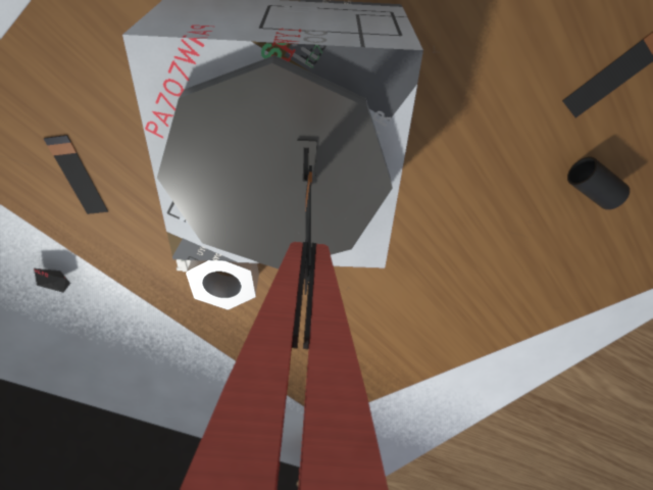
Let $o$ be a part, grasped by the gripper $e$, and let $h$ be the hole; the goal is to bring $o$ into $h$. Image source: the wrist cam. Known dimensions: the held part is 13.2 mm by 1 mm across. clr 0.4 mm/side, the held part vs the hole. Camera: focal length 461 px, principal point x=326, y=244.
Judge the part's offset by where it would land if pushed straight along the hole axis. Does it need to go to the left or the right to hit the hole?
left
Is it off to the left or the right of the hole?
right
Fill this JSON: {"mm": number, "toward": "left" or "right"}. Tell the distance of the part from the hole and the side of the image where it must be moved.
{"mm": 1, "toward": "left"}
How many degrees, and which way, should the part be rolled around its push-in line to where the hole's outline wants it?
5° counterclockwise.
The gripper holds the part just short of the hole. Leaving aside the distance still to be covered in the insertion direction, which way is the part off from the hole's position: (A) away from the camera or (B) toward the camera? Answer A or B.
A
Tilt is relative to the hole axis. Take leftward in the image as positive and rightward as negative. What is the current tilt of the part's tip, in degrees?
2°
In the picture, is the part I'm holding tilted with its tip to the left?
Yes
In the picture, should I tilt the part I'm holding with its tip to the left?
No
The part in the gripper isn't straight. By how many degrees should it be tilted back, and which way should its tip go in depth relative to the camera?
4°, tip away from the camera
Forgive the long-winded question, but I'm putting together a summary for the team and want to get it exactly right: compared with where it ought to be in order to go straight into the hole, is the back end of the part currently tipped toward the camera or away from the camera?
Away
